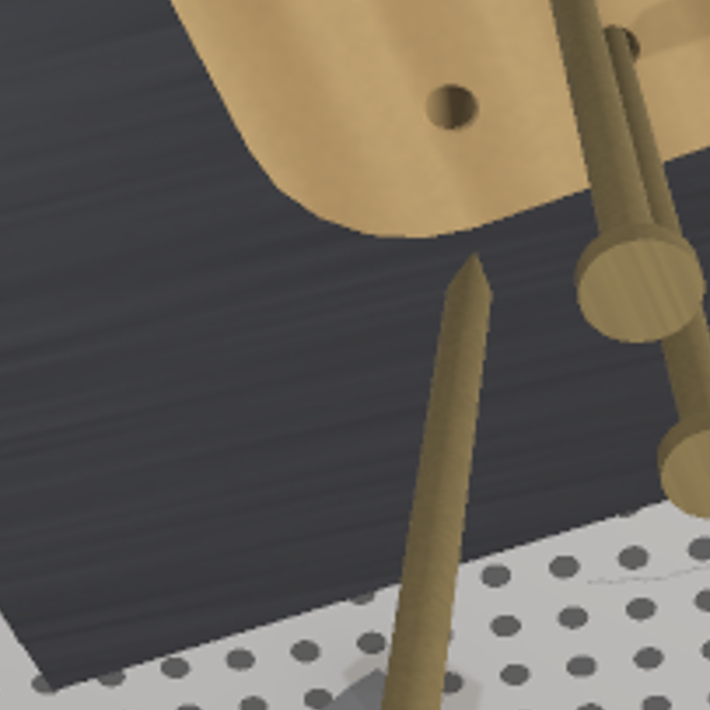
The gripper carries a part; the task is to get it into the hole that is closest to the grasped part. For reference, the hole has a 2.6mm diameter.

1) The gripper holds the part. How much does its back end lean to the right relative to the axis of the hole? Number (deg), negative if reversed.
-8

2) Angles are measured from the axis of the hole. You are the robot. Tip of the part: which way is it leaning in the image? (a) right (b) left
a

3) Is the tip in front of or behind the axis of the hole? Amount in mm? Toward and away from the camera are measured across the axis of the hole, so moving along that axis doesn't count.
in front, 1.0 mm

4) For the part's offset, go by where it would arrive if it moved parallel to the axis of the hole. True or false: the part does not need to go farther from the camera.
False

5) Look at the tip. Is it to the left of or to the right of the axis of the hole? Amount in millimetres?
right, 0.4 mm

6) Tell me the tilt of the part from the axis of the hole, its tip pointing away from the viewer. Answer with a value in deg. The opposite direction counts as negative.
1
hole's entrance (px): (450, 109)
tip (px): (474, 256)
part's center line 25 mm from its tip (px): (413, 691)
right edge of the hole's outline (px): (475, 106)
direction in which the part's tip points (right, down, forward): [0.16, -0.45, 0.88]
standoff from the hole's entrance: 14.5 mm
